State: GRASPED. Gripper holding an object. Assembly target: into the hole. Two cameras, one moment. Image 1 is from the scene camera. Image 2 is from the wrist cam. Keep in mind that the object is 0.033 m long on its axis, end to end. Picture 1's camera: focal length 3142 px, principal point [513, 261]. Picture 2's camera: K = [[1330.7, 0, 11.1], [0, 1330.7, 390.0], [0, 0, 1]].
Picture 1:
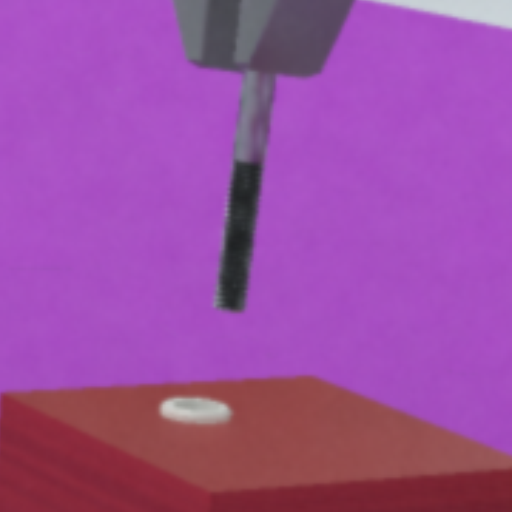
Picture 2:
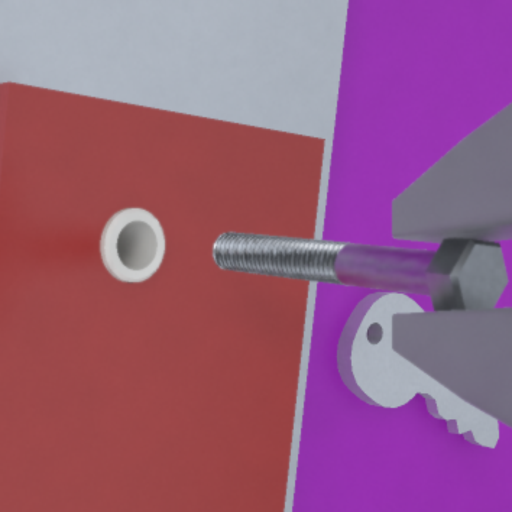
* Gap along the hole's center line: 0.0113 m
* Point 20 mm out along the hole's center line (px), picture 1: [211, 234]
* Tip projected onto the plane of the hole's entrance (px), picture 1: [220, 404]
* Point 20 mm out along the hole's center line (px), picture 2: [257, 250]

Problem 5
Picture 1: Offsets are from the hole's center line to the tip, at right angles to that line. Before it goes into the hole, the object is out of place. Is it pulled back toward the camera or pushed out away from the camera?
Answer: Pushed out

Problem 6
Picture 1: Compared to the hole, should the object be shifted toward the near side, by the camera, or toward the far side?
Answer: Toward the near side, 1.8 mm.
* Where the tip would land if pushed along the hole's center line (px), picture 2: [161, 248]
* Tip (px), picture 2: [226, 250]
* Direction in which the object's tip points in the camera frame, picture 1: [-0.15, 0.97, 0.19]
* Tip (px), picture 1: [229, 308]
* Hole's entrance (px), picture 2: [137, 245]
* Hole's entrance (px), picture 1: [196, 405]
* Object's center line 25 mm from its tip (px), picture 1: [257, 95]

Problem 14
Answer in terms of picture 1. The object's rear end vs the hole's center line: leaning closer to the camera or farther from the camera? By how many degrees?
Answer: Closer, 1 deg
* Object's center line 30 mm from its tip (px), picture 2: [457, 275]
